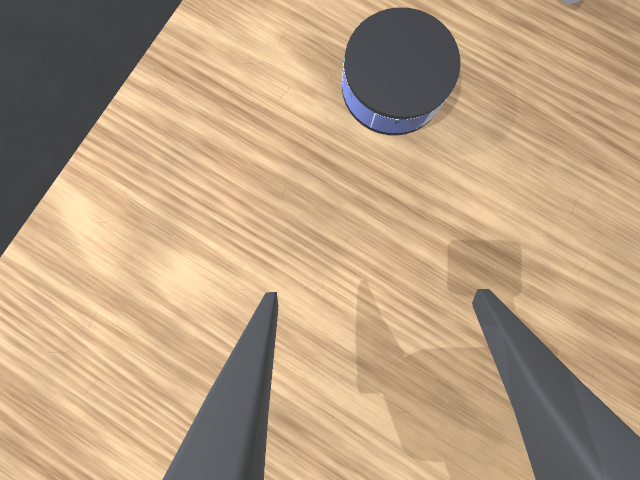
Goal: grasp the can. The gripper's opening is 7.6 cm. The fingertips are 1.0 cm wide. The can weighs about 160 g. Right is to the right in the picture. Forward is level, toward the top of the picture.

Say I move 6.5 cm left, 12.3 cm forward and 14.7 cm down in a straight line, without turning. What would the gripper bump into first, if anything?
The table
